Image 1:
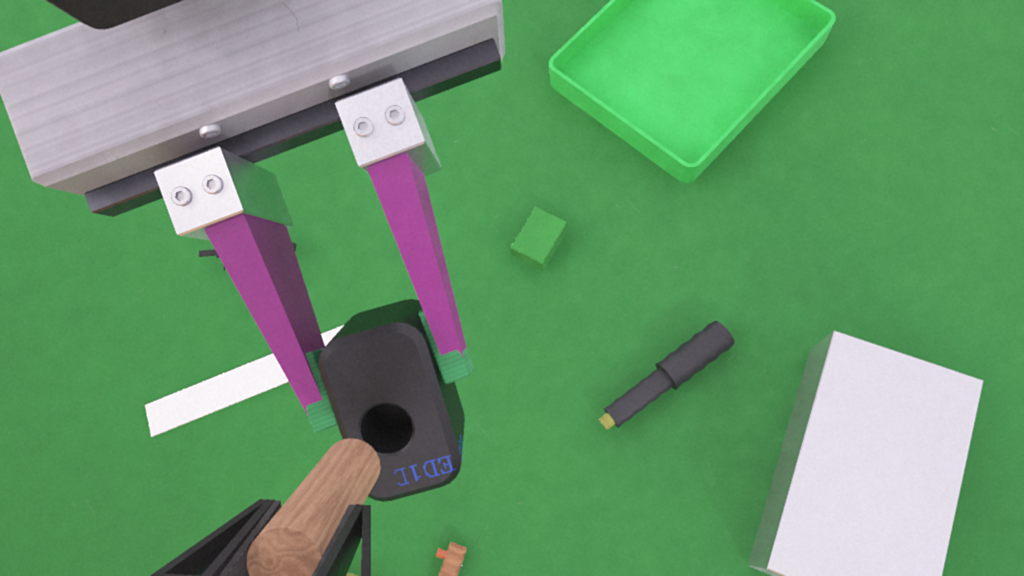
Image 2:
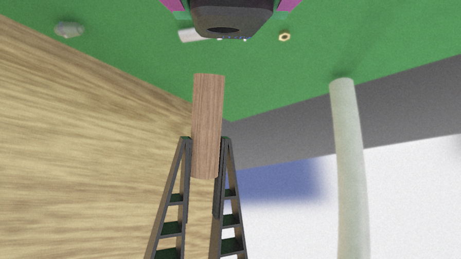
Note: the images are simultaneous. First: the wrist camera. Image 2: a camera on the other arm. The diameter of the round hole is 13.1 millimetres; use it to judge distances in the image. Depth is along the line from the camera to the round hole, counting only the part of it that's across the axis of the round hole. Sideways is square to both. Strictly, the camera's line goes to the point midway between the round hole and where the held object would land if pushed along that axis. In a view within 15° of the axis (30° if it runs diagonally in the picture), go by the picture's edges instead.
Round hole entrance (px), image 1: (386, 429)
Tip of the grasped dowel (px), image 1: (352, 465)
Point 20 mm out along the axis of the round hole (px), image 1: (374, 462)
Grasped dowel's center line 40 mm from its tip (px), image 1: (290, 555)
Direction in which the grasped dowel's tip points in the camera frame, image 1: [0.04, -0.13, 0.99]
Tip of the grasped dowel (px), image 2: (209, 75)
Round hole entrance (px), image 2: (223, 31)
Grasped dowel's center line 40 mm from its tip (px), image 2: (203, 168)
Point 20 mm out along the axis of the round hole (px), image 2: (222, 81)
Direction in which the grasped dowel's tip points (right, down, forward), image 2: [0.07, -0.99, -0.12]
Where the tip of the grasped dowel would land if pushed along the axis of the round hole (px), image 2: (209, 30)
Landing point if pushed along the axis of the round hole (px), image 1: (365, 436)

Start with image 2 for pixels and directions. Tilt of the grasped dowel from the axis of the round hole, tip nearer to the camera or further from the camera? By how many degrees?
Further, 3°

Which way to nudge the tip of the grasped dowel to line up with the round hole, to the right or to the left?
Right

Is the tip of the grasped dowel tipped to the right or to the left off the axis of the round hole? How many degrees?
Right, 3°

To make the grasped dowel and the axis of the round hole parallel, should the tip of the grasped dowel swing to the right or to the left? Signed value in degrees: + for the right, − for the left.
-3
